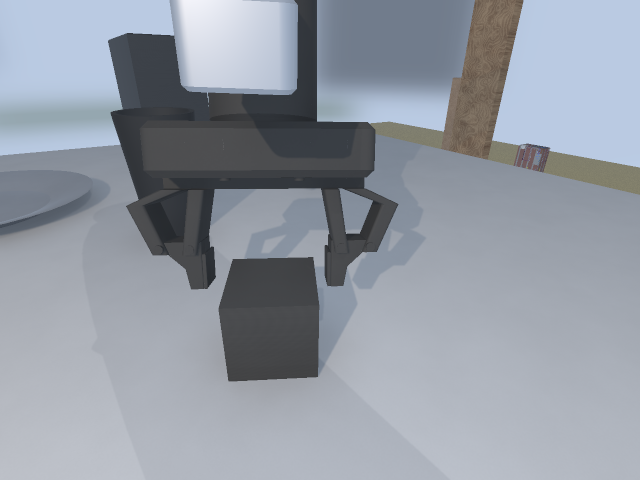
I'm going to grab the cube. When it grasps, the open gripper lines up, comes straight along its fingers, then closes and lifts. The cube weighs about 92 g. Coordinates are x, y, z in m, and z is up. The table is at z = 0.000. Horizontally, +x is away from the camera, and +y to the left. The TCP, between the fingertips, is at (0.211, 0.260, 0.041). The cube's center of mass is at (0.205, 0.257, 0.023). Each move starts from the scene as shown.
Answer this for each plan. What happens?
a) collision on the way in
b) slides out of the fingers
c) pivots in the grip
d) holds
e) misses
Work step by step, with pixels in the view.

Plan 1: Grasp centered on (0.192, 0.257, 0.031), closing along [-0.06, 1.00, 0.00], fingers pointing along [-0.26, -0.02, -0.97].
Open fingertips: (209, 319) and (330, 316)
Their height above the table: 0.031 m
Way in: clear.
The fingers overlap it by 0.019 m from their tips.
Width at the pads: 0.046 m
Once gripped, the pads press on it head-on.
Weight: about 92 g
Center of mass: (273, 315)
The pads can hold that.
Answer: d

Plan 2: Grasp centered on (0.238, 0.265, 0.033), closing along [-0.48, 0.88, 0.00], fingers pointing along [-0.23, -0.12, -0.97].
Open fingertips: (217, 281) and (311, 257)
Their height above the table: 0.033 m
Way in: clear.
The fingers overlap it by 0.013 m from their tips.
They meet a corner or a slope.
That's too steep for friction to hold.
Answer: b

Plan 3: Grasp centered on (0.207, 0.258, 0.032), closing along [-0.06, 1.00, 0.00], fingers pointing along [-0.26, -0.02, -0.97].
Open fingertips: (214, 302) and (328, 299)
Their height above the table: 0.032 m
Way in: clear.
The fingers overlap it by 0.018 m from their tips.
Width at the pads: 0.046 m
Once gripped, the pads press on it head-on.
Weight: about 92 g
Center of mass: (273, 315)
The pads can hold that.
Answer: d

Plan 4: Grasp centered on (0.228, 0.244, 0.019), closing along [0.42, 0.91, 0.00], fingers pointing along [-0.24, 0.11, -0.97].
Open fingertips: (257, 284) and (347, 310)
Their height above the table: 0.019 m
Way in: clear.
The fingers overlap it by 0.027 m from their tips.
They meet a corner or a slope.
That's too steep for friction to hold.
Answer: b

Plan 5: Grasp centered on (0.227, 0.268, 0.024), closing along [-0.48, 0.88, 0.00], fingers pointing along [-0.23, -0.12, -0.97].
Open fingertips: (208, 305) and (305, 278)
Their height above the table: 0.024 m
Way in: clear.
The fingers overlap it by 0.024 m from their tips.
They meet a corner or a slope.
That's too steep for friction to hold.
Answer: b
